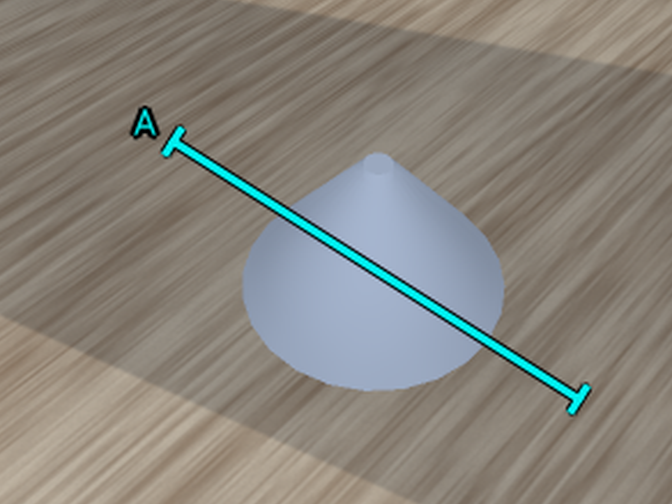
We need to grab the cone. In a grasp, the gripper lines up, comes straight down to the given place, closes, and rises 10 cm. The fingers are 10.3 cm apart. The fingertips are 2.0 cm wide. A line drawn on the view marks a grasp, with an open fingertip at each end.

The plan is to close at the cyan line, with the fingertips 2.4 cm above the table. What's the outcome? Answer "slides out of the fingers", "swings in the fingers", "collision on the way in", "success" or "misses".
slides out of the fingers
